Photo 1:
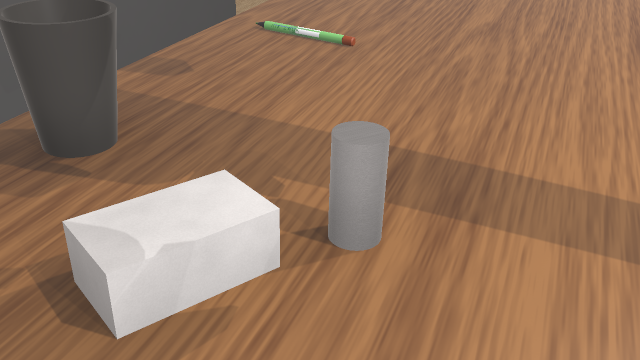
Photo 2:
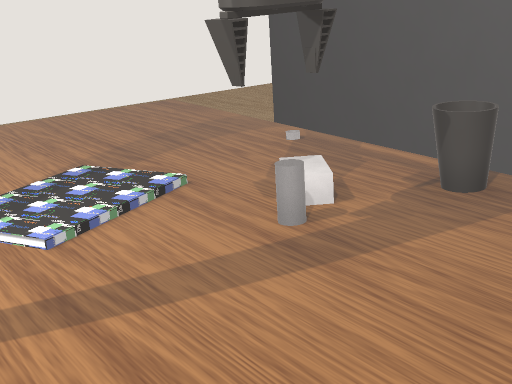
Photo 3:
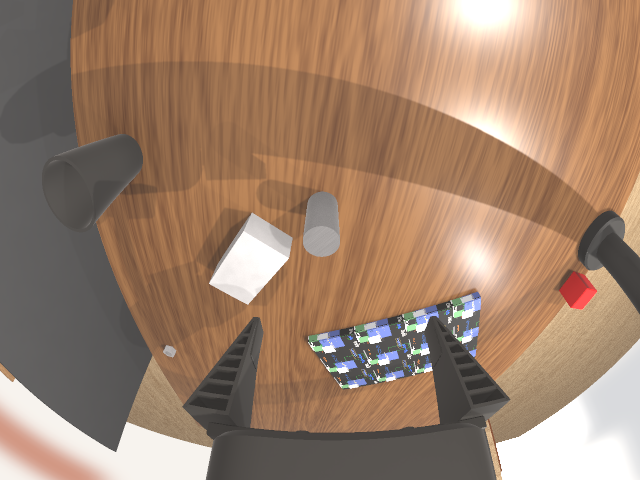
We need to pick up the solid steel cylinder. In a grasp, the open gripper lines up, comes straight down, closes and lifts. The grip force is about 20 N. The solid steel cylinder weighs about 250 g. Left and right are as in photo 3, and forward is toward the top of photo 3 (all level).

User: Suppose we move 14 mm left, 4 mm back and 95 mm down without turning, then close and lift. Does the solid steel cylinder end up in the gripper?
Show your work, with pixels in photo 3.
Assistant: Open fingertips: [266, 230] and [375, 230]
Their height above the table: 41 mm
Way in: clear.
The fingers overlap it by 16 mm from their tips.
Width at the pads: 26 mm
Once gripped, the pads press on it head-on.
Weight: about 250 g
Center of mass: [322, 221], 1 mm horizontally from the middle of where it's gripped
The pads can hold that.
Answer: Yes.
